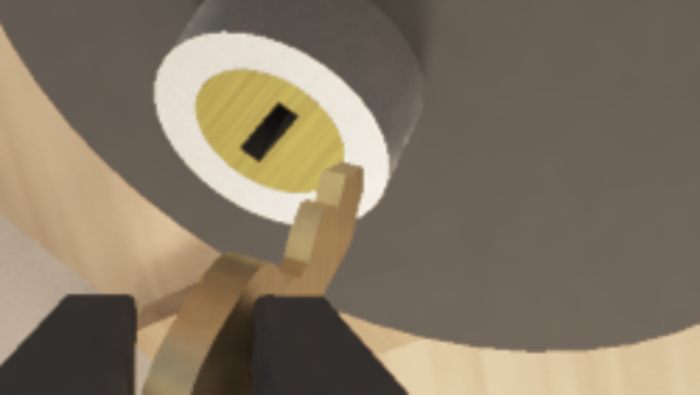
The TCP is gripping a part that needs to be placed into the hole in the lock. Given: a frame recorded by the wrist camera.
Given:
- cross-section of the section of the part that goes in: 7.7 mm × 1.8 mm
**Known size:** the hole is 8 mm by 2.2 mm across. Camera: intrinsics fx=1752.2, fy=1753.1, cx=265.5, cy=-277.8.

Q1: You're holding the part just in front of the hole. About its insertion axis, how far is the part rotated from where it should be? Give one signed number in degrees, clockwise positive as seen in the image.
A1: -31.2°
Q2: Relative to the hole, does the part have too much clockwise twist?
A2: No.
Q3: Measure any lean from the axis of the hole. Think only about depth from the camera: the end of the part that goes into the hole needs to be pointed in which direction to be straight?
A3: Toward the camera
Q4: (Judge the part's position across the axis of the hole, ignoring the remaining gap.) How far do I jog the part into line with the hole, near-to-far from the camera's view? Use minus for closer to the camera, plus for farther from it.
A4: +10.1 mm
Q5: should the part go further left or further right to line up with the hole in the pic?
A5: further left
